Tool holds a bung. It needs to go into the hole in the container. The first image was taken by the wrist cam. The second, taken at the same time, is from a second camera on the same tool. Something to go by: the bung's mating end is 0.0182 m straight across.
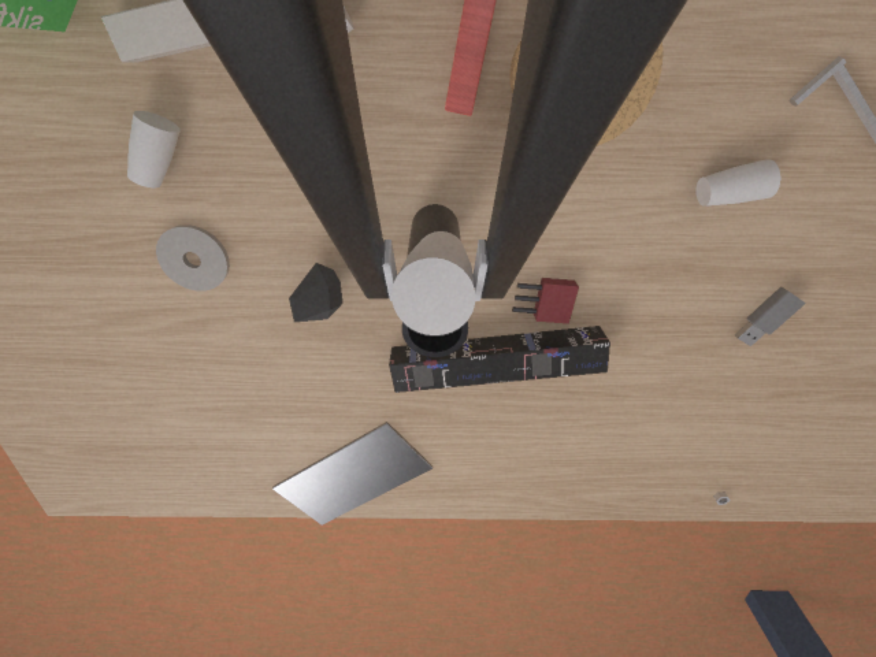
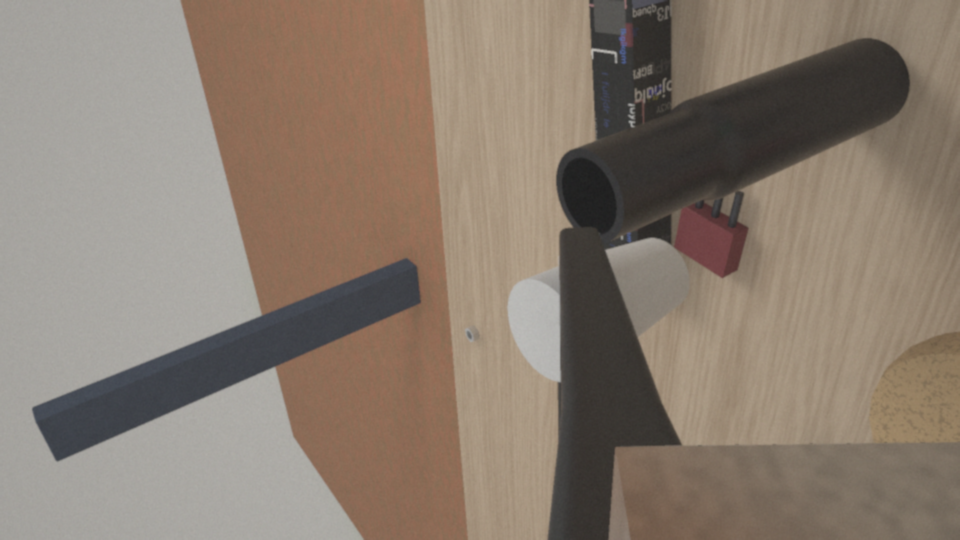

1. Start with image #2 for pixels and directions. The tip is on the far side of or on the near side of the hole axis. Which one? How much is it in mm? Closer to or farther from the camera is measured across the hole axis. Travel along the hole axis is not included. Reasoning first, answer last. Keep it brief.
Image #2: tip at x=659, y=273, hole at x=588, y=196
Image #1: tip at x=441, y=255, hole at x=435, y=329
Let g be the gap along the axis, d the offset away from image #2's camera, and s the offset downward in image #2
s ≈ 21.0 mm
In image #2 it looks -7.3 mm out along the axis: 0.8 g + 0.6 d - 0.05 s = -7.3
In image #1 it looks 1.7 mm across the axis (right is positive): 0.65 d + 0.76 s = 1.7
Solving: g = 8.6 mm, d = -21.9 mm
Answer: Near side, 21.9 mm
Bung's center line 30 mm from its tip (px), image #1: x=433, y=296
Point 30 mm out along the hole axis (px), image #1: x=435, y=384
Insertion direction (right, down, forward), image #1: [0.00, -0.50, 0.86]
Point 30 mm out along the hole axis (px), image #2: x=482, y=240
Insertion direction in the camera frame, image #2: [0.82, -0.35, 0.46]
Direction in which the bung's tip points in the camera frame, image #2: [0.78, -0.32, 0.54]
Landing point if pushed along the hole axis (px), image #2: x=689, y=257
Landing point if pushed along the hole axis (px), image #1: x=440, y=245
